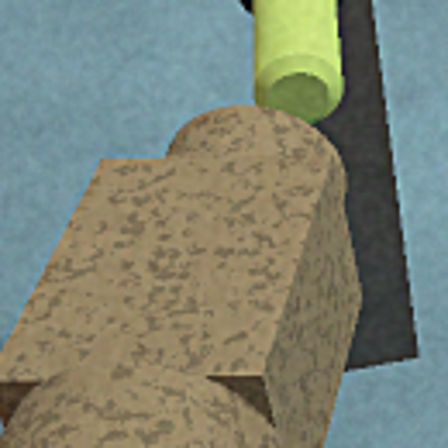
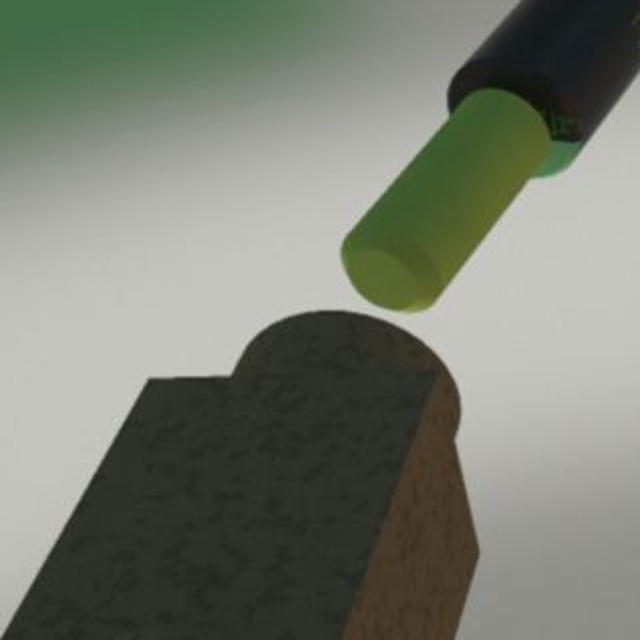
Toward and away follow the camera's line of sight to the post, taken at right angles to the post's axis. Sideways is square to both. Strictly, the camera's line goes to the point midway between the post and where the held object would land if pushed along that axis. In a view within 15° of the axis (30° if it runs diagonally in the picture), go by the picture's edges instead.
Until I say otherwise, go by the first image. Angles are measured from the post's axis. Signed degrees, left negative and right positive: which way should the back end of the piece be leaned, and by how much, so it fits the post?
+14°

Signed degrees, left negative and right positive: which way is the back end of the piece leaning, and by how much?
-14°

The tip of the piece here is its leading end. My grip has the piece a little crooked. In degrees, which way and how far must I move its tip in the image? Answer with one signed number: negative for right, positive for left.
14°

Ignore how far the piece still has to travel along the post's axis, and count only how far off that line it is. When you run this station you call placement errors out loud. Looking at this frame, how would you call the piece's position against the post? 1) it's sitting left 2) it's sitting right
1

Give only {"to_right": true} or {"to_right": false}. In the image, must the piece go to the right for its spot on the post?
{"to_right": true}

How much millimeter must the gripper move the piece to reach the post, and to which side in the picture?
4.4 mm to the right

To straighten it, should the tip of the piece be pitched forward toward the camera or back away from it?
The tip should be pitched back away from the camera.

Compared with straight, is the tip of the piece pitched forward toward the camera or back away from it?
The tip is pitched forward toward the camera.

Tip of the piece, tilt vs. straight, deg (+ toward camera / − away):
4°
